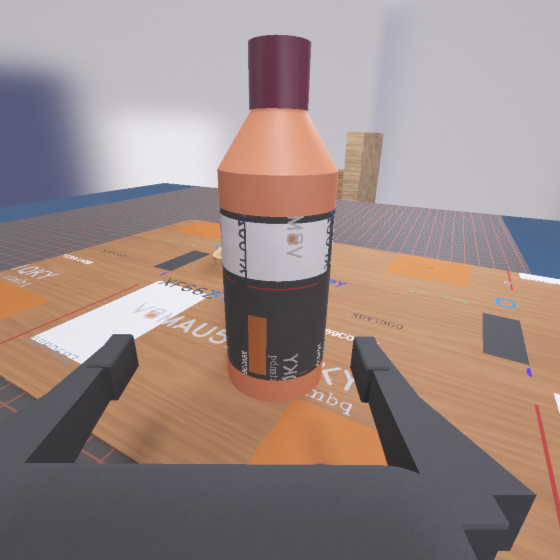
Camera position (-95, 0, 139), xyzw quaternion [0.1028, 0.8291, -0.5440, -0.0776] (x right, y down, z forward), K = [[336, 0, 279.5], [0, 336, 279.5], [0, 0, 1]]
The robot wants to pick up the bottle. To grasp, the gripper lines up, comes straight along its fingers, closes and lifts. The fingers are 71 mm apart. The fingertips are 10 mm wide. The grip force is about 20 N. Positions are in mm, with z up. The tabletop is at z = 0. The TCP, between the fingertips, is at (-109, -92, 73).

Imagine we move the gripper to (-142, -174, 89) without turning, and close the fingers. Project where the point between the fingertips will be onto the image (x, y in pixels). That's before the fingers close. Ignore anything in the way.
(279, 233)

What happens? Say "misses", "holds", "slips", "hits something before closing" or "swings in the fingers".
holds

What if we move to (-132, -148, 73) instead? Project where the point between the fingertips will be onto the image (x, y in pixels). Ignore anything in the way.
(273, 280)

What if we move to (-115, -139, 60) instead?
(243, 315)

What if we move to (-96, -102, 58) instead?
(207, 373)

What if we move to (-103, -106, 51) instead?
(225, 379)
